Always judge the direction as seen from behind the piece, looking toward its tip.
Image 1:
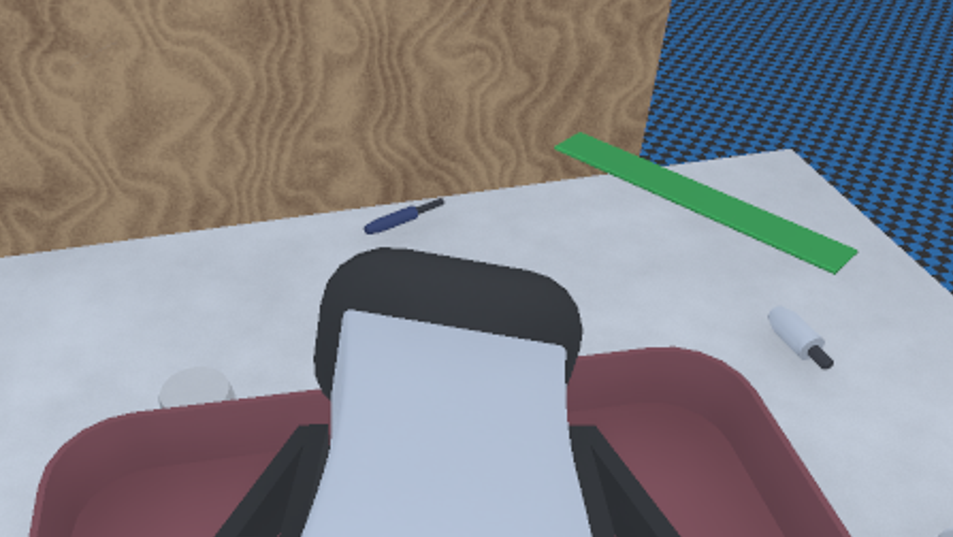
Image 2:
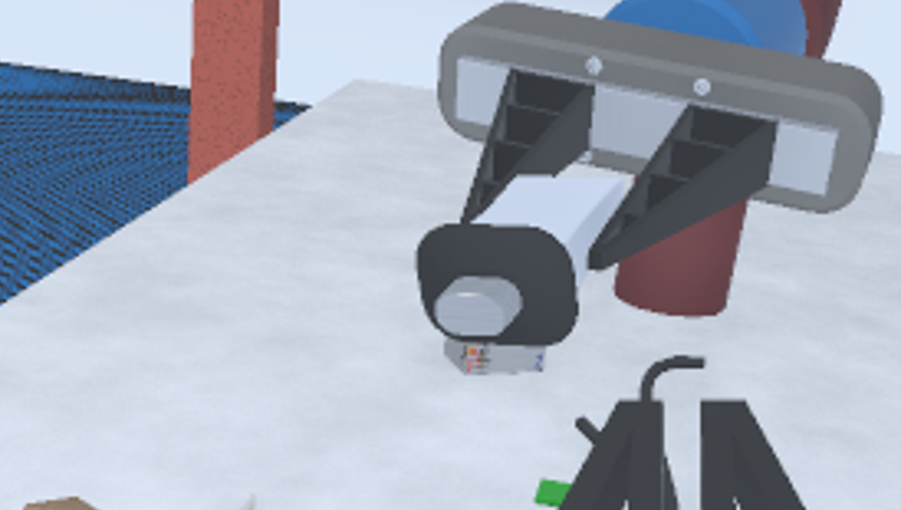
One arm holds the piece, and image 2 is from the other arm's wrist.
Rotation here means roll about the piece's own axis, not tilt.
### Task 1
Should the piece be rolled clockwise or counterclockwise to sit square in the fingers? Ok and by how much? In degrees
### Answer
counterclockwise, 11.2°
